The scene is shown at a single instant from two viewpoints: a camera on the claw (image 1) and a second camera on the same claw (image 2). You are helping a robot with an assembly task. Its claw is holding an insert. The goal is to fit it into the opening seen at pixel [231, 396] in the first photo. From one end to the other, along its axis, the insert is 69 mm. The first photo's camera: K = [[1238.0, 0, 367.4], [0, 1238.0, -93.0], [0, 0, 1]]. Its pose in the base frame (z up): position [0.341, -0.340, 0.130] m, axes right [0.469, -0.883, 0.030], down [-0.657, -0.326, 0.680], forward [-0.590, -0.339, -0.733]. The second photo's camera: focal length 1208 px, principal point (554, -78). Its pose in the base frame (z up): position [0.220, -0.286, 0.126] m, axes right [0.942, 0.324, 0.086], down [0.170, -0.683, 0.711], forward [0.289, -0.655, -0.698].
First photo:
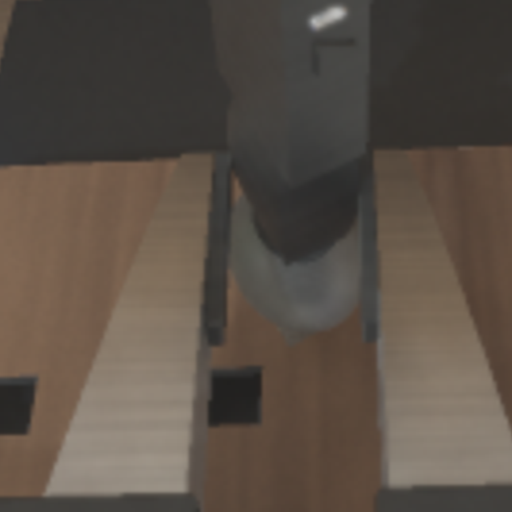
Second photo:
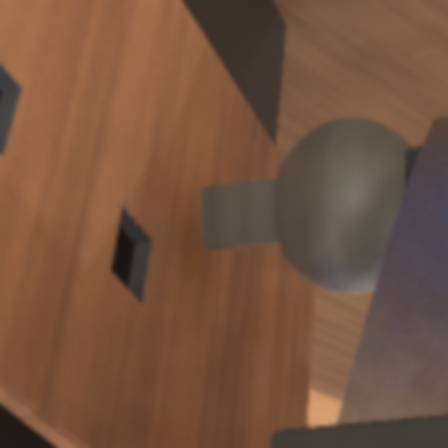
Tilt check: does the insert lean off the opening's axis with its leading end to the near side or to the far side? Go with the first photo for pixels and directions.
Far side
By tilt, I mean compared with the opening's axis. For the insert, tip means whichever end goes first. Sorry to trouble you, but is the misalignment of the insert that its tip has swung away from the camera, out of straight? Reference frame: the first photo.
Yes
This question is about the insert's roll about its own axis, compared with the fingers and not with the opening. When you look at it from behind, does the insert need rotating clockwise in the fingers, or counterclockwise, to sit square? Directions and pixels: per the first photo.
clockwise
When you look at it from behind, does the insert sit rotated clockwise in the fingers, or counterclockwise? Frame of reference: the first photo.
counterclockwise
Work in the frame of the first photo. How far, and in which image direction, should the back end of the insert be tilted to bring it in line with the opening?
1.8° to the left
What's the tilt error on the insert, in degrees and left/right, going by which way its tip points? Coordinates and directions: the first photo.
1.8° left
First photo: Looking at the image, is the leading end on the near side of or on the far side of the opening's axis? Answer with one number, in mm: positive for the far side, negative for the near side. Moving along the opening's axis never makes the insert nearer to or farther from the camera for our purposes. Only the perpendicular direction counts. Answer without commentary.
6
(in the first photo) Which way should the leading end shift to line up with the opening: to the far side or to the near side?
Near side
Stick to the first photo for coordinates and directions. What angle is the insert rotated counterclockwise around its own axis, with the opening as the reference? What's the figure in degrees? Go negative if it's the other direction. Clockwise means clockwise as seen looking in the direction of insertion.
28.3
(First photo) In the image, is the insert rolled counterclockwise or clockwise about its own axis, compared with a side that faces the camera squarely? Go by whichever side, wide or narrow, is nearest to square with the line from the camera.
Counterclockwise
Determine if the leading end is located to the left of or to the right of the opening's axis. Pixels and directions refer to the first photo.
Right
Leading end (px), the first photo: (300, 313)
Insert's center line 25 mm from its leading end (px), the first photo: (294, 193)
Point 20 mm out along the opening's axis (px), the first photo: (210, 300)
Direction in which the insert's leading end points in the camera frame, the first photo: [-0.02, 0.69, 0.72]
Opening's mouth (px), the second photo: (132, 254)
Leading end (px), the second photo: (212, 218)
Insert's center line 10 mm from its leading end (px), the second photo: (311, 208)
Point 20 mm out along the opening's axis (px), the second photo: (346, 216)
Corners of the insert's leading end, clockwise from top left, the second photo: (200, 186), (223, 189), (224, 249), (201, 249)
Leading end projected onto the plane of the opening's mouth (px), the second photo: (177, 224)
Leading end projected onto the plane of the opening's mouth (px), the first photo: (302, 329)
